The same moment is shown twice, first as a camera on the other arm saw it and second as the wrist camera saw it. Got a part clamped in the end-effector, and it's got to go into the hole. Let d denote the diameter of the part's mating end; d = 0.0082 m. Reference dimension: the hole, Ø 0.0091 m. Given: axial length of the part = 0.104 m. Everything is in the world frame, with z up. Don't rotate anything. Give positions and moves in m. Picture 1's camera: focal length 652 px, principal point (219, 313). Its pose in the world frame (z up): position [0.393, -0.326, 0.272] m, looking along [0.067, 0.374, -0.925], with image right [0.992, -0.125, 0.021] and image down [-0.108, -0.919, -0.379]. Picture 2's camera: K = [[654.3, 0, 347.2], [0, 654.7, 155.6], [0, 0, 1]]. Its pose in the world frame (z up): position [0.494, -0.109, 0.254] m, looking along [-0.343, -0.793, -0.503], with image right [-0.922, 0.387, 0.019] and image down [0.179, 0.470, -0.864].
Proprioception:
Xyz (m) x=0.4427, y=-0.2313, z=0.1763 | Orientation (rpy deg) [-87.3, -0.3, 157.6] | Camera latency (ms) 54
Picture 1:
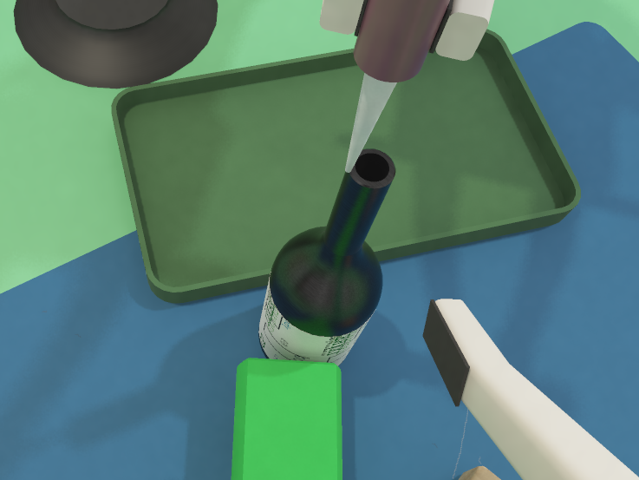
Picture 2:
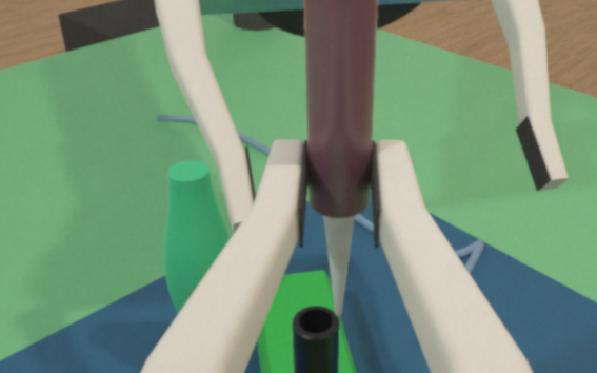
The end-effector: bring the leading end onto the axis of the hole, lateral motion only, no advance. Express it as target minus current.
x=0.0066, y=0.0003, z=0.0000
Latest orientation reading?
[-87.3, -0.3, 157.6]
